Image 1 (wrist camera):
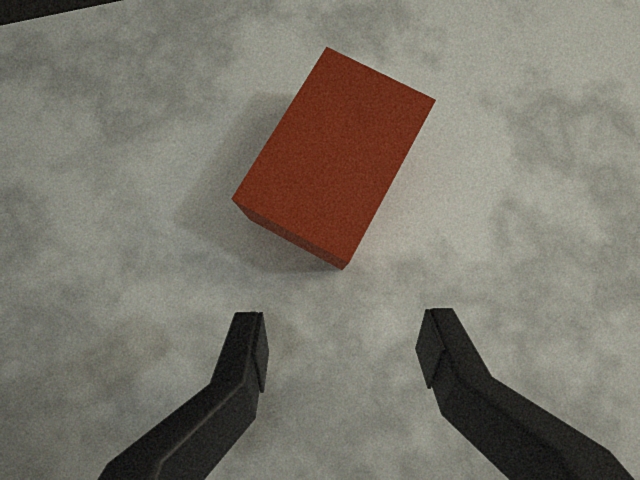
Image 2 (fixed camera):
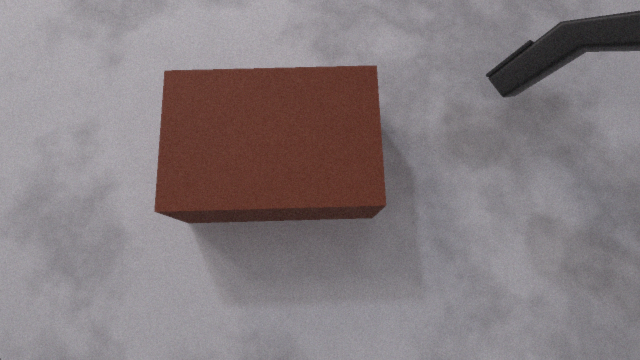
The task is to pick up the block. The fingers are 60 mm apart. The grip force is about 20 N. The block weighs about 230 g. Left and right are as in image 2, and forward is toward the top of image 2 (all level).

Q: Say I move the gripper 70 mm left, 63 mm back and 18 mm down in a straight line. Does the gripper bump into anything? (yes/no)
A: yes
